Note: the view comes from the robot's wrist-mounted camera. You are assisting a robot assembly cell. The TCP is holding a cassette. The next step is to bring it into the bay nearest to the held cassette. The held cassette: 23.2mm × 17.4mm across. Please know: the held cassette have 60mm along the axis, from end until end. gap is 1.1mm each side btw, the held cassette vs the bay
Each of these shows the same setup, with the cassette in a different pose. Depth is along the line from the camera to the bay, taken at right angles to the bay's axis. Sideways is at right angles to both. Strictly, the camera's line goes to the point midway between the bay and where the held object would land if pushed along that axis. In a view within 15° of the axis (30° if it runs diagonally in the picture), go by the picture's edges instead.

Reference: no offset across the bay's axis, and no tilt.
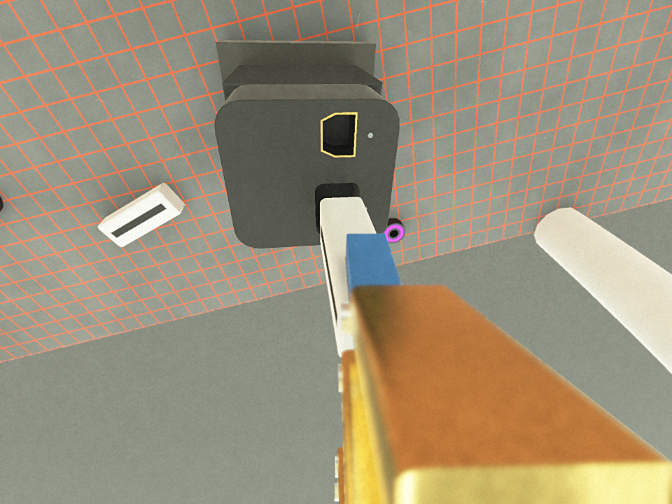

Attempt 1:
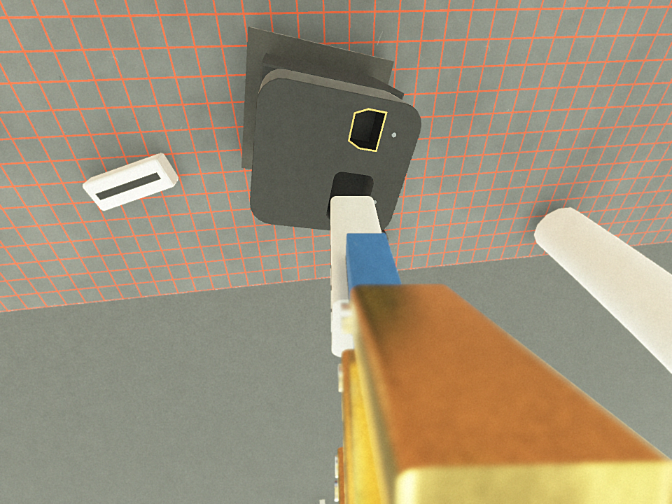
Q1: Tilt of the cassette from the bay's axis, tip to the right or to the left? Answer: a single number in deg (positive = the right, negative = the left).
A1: 7

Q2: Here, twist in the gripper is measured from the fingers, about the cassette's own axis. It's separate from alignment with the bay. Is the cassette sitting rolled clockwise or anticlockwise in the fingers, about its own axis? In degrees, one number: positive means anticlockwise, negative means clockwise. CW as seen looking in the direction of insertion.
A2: 0

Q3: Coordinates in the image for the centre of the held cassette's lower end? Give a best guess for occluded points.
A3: (350, 219)

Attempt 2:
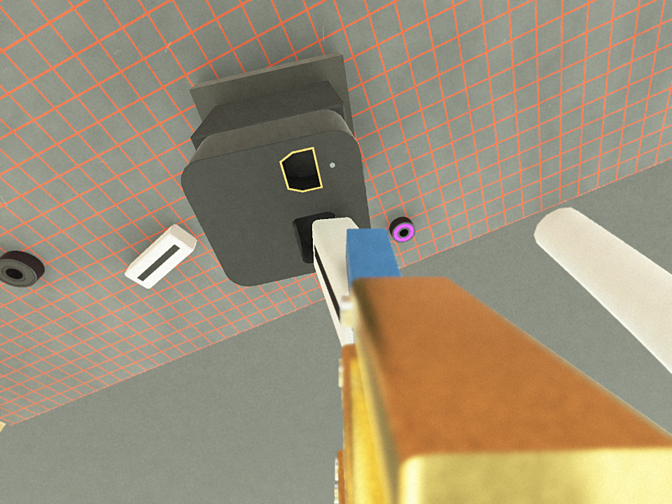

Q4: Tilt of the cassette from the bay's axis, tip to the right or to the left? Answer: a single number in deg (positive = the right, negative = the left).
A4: -6

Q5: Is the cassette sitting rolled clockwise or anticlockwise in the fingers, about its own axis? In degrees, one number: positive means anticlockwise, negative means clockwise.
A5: 0

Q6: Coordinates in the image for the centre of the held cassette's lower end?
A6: (332, 243)

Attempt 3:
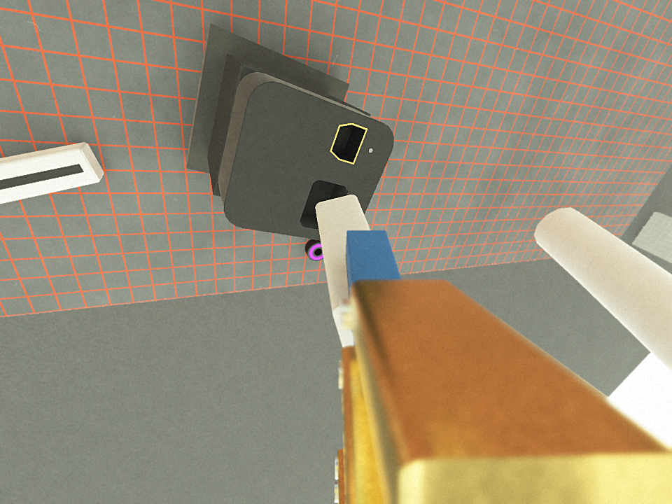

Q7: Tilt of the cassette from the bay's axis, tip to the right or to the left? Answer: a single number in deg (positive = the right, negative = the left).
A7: 12

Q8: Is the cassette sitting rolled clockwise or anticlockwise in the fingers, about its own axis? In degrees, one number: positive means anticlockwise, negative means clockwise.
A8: 12

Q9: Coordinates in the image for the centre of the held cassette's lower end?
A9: (340, 221)

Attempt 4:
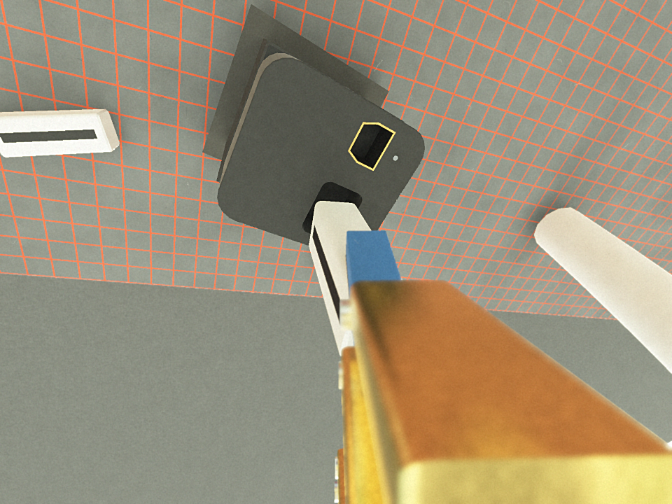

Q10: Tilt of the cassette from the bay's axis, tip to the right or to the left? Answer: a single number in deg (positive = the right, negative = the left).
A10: -1

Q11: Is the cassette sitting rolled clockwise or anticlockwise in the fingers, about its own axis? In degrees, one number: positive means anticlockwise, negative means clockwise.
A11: -10

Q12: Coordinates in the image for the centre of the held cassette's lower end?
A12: (331, 226)

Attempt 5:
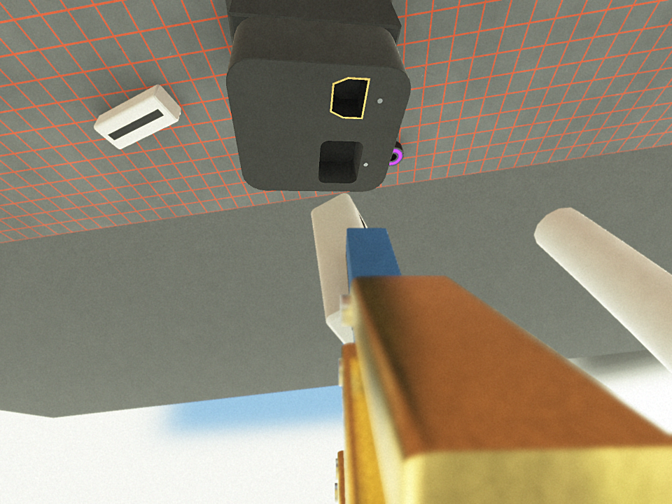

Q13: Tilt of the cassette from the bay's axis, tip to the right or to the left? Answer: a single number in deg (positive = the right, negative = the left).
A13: -5

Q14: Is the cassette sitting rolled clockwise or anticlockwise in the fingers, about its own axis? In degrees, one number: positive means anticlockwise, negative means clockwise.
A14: 29

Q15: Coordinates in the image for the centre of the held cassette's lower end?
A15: (340, 221)

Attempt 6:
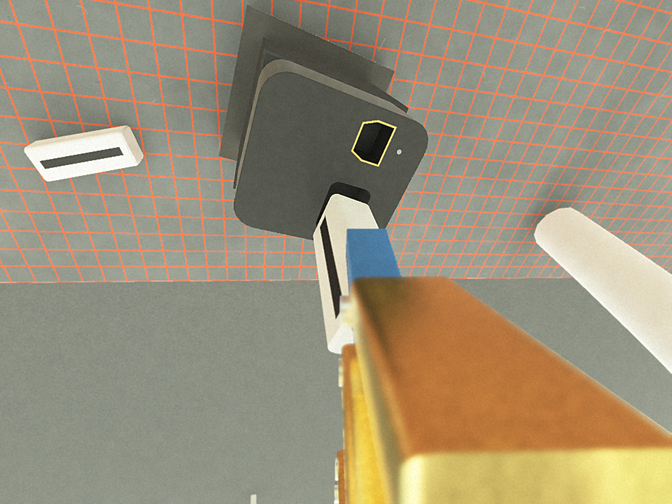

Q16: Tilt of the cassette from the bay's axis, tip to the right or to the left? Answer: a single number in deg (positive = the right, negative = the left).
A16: 3

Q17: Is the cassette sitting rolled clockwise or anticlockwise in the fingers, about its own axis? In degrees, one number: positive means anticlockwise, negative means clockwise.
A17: -23

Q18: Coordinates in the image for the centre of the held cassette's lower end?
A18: (340, 221)

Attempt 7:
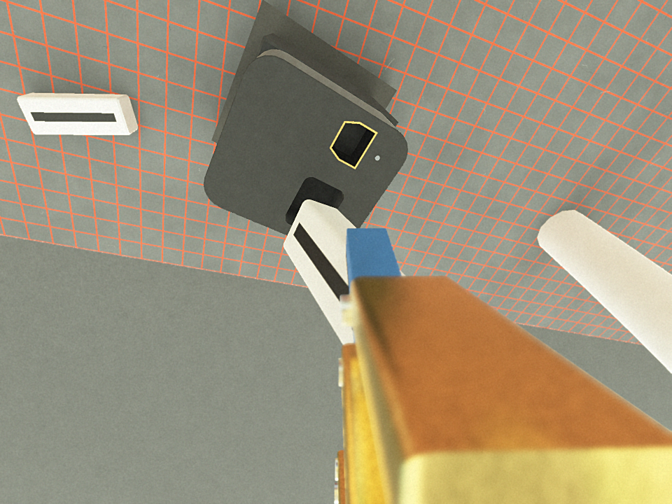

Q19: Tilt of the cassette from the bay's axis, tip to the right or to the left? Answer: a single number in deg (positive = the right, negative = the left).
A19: -20

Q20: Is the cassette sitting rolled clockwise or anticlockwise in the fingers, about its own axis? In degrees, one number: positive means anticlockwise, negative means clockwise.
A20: -29

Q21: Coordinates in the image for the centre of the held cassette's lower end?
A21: (310, 227)
